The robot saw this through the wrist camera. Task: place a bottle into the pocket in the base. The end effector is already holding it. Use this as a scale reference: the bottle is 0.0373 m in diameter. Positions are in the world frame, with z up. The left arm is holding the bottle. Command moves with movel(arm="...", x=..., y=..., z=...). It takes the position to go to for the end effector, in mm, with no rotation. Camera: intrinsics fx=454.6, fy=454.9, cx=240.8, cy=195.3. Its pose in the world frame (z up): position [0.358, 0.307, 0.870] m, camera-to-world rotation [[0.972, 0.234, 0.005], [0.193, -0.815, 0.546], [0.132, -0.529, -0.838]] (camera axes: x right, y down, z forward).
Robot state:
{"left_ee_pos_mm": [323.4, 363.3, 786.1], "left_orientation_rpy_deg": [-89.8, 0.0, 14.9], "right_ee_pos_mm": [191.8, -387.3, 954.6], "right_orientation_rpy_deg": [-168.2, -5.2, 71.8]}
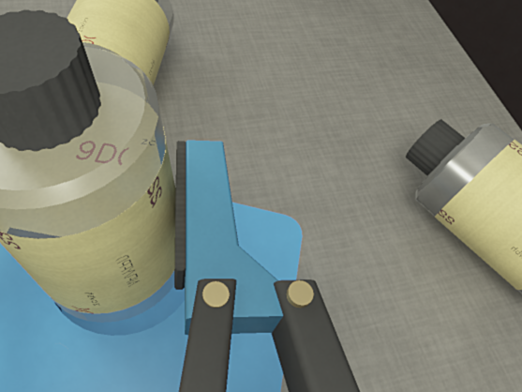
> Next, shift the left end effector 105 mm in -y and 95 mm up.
movel(arm="left", x=323.4, y=258.3, z=881.1)

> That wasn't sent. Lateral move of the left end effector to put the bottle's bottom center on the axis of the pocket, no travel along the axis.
movel(arm="left", x=324.7, y=363.7, z=786.1)
